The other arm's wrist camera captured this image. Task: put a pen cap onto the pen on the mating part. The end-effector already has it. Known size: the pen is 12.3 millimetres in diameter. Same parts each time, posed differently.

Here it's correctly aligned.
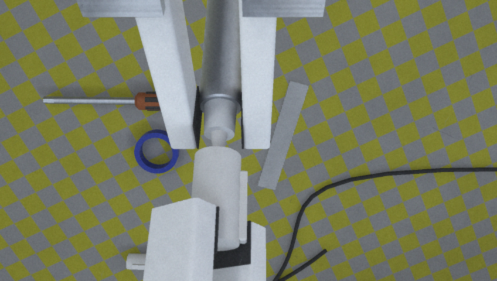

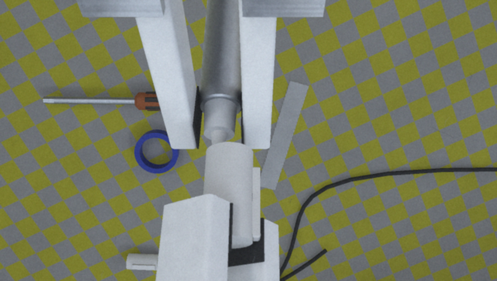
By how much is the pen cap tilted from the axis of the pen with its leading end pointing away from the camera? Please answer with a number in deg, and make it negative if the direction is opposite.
0
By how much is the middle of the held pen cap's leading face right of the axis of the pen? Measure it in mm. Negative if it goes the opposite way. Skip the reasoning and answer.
4
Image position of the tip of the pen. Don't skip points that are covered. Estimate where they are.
[218, 152]
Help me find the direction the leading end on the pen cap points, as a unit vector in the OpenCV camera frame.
[0.00, -0.88, 0.47]

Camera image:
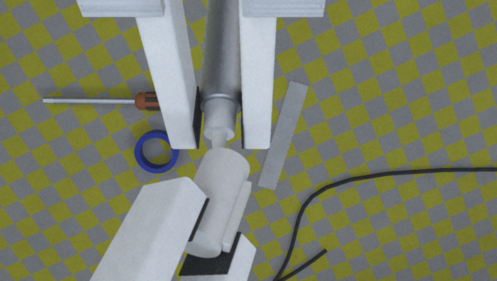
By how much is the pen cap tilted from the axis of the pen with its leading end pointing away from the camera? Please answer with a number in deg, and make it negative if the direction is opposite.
13
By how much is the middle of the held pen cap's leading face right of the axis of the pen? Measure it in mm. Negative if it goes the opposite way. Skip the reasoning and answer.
3
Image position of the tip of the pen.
[218, 152]
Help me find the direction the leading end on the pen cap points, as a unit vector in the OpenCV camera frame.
[0.26, -0.71, 0.66]

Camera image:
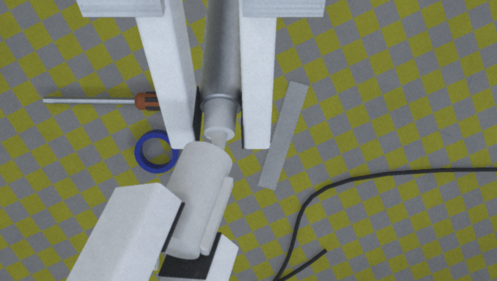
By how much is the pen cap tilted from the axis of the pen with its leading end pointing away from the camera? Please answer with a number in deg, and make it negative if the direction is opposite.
5
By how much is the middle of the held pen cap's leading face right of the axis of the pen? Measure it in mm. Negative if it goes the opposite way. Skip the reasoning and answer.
-3
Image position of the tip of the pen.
[218, 152]
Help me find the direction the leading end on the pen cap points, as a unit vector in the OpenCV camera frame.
[0.27, -0.79, 0.56]

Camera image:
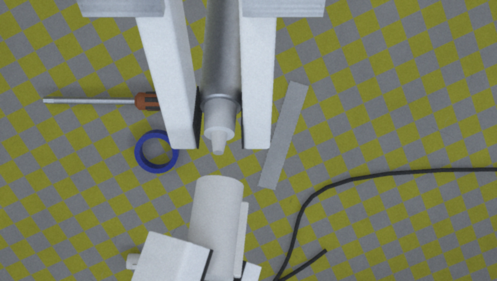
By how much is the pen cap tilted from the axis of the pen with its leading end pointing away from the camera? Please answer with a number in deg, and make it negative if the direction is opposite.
-3
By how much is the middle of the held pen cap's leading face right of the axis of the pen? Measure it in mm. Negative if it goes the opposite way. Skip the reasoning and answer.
1
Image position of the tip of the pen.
[218, 152]
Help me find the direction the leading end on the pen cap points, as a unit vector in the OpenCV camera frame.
[0.09, -0.90, 0.43]

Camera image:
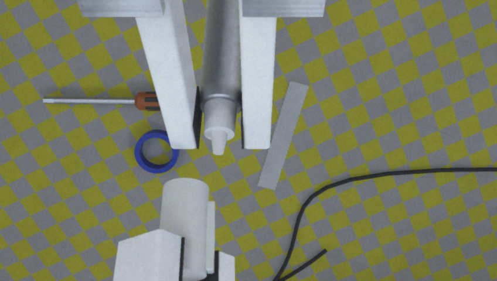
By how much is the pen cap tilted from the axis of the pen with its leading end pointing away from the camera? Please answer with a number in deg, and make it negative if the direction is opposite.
4
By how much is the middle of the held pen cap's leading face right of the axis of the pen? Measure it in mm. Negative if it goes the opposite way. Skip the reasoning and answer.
-10
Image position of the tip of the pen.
[218, 152]
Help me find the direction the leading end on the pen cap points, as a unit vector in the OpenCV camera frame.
[-0.03, -0.85, 0.53]

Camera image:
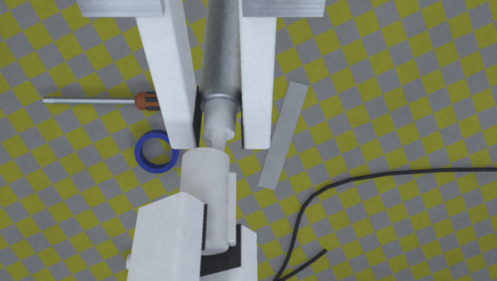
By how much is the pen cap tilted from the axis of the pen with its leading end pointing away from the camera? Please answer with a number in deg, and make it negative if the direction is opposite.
3
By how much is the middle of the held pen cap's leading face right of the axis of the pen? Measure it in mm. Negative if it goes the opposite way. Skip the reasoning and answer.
-4
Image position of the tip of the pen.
[218, 152]
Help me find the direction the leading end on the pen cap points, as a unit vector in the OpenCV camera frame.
[-0.02, -0.85, 0.52]

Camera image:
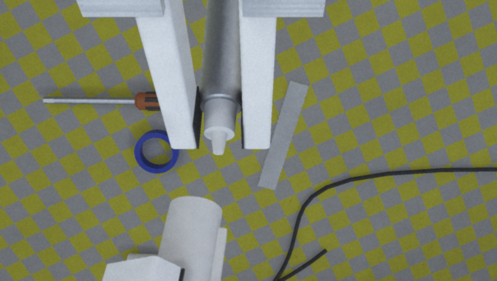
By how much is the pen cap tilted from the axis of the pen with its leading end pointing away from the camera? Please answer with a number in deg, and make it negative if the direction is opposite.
6
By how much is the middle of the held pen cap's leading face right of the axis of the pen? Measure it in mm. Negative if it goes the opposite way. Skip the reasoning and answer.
-6
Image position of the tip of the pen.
[218, 152]
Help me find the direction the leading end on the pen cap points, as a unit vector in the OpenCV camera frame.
[0.09, -0.81, 0.58]
